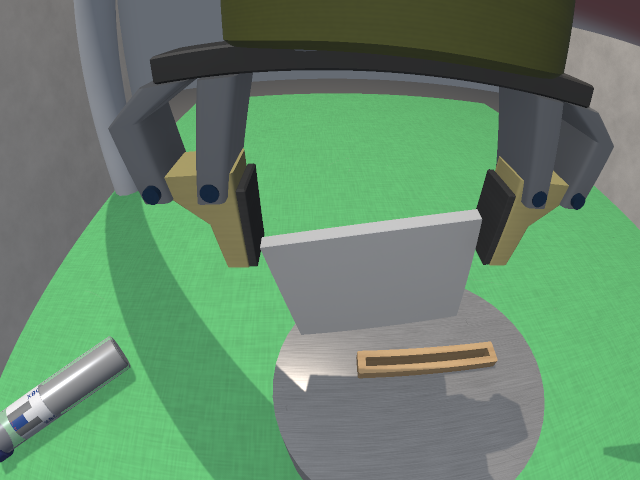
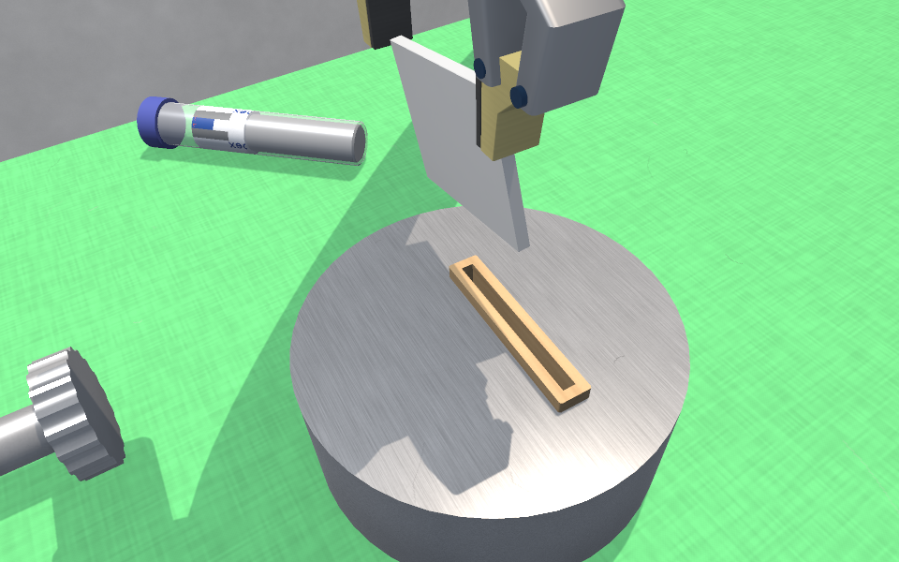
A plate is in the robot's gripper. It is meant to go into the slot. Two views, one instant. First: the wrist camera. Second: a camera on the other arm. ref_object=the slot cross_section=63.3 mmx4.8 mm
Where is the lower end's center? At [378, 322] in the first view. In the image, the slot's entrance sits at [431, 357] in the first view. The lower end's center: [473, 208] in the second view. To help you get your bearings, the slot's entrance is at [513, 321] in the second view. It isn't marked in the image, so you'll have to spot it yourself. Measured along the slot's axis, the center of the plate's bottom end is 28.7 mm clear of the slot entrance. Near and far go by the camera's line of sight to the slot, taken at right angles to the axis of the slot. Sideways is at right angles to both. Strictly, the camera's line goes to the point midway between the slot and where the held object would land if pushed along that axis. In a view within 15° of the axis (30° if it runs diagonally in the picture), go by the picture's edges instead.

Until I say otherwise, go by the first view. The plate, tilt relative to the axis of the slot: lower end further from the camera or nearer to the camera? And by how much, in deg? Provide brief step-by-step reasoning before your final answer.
Lower end at [378, 322]
50 mm back along its center line: [372, 233]
If it were straight, that would be at [399, 219]
The difference has a component of 18.8 px nearer to the camera
At about 2.15 px/mm, that's 18.8 / 2.15 = 8.7 mm
Its rear end leans asin(8.7 / 50) = 10° that way, so its lower end points further from the camera
So: 10° further
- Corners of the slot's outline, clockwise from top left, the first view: [365, 357], [487, 347], [489, 355], [366, 366]
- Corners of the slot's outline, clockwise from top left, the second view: [461, 268], [472, 263], [575, 384], [563, 390]
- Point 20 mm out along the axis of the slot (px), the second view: [516, 280]
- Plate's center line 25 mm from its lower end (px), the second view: [458, 143]
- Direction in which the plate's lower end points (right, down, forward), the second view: [0.21, 0.75, 0.63]
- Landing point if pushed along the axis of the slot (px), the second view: [473, 268]
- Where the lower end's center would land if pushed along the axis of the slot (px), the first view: [370, 358]
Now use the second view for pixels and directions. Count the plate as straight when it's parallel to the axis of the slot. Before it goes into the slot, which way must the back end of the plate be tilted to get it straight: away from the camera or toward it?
The back end must be tilted 5° toward the camera.
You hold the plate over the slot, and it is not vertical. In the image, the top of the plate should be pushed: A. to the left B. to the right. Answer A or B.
B
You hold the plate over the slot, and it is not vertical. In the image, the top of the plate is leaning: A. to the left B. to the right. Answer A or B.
A
